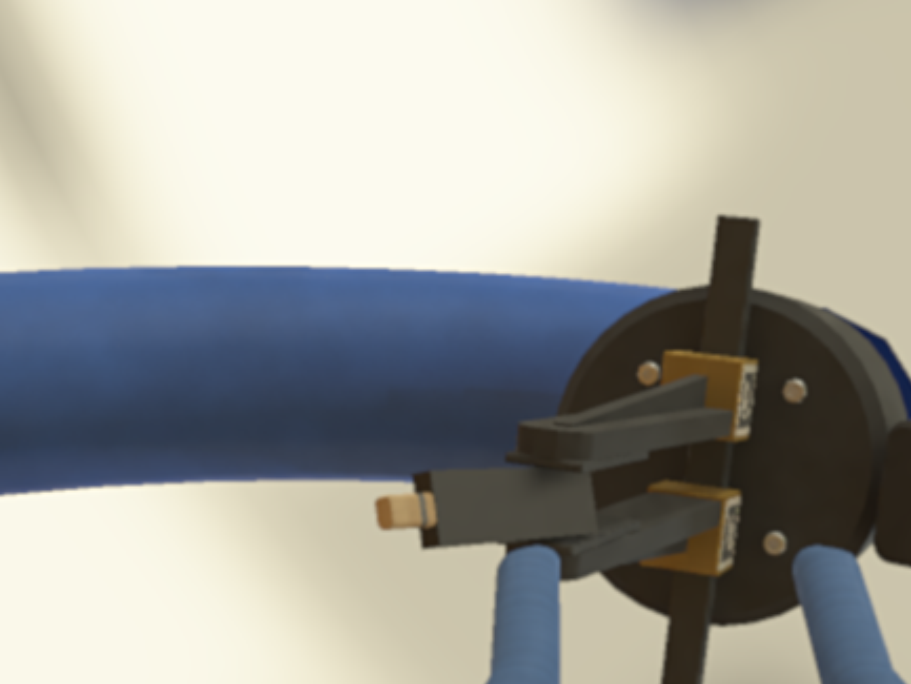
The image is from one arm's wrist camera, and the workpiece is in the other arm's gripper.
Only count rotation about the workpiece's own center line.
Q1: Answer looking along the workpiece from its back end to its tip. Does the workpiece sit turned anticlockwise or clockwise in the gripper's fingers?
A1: Clockwise
